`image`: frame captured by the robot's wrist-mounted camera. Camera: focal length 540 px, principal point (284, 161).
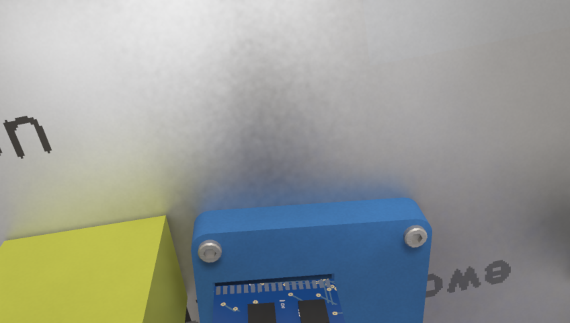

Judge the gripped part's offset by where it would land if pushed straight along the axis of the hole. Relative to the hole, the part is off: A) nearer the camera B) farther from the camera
A
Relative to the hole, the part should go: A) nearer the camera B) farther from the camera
B
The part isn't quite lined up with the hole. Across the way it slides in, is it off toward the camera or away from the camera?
toward
